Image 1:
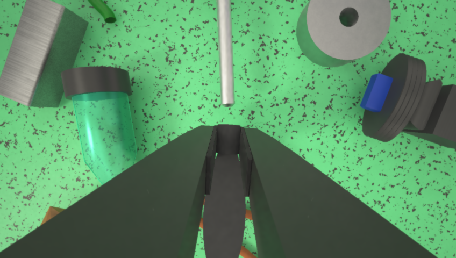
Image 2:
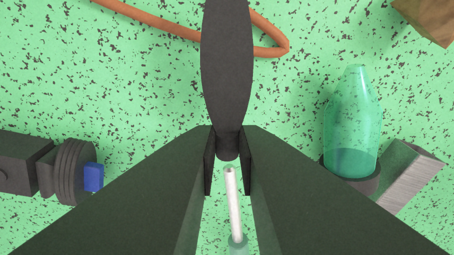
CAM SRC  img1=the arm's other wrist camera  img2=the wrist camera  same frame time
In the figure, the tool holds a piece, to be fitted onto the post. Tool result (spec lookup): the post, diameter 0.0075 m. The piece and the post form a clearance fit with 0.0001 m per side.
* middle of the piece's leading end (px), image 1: [229, 124]
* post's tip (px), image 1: [228, 107]
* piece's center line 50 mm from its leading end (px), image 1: [223, 221]
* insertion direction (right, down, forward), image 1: [-0.04, -1.00, -0.07]
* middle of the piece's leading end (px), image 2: [227, 154]
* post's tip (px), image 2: [229, 165]
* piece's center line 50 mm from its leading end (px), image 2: [226, 58]
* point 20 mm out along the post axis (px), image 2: [225, 134]
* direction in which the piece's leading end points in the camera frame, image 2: [0.00, 0.84, 0.54]
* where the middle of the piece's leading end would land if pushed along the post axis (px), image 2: [228, 168]
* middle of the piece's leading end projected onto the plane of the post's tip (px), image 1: [228, 106]

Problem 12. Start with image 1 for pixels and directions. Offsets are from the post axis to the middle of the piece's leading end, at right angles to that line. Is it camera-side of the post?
Yes.

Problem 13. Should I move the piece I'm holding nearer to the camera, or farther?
I should move it farther.

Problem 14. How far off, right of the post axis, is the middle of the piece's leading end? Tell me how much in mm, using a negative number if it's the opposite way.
0

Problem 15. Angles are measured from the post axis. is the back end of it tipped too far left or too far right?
left

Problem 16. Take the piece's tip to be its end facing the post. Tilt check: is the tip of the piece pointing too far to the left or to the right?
right

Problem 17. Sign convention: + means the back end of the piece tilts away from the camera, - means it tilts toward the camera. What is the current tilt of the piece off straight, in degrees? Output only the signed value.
-6

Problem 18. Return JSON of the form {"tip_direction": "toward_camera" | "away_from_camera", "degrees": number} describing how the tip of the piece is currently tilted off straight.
{"tip_direction": "away_from_camera", "degrees": 6}

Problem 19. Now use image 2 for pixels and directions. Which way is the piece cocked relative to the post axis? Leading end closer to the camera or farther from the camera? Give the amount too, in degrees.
farther, 6°

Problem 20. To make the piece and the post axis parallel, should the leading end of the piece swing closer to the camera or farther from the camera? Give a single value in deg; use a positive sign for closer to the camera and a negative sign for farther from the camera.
6

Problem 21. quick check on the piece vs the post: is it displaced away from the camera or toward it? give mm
toward the camera, 2 mm

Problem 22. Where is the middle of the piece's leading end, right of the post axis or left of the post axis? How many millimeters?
0 mm
